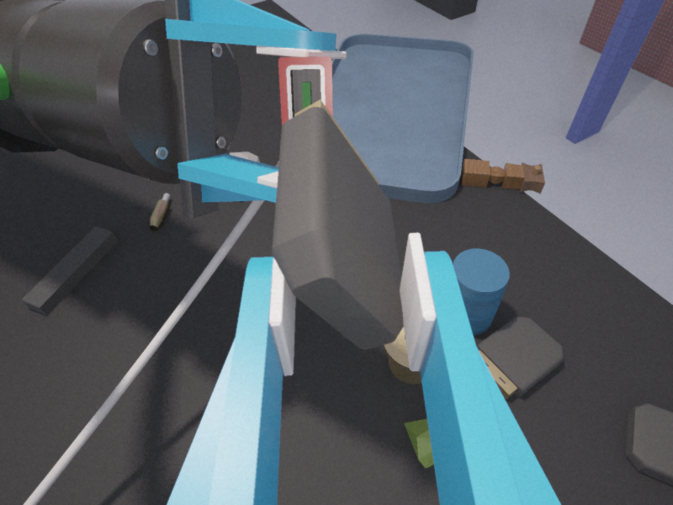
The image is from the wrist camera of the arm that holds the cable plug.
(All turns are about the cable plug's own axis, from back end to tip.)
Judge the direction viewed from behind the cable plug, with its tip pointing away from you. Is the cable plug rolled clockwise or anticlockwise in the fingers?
anticlockwise
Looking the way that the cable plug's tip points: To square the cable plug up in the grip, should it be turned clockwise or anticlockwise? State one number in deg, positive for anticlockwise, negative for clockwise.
-29.7
